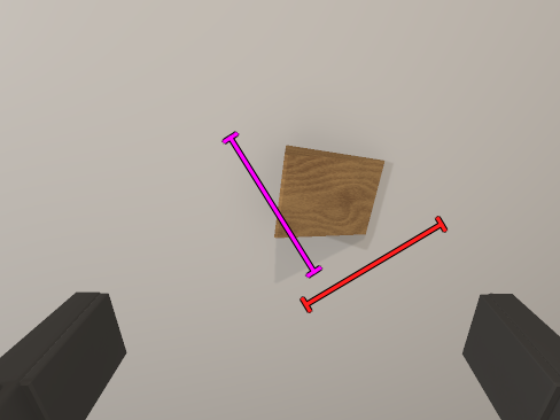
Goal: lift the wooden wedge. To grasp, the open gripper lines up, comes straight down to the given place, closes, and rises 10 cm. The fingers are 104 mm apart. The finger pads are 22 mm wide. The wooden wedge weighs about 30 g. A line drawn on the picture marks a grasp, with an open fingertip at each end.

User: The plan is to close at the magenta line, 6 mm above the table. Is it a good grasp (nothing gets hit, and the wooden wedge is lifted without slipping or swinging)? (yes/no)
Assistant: no
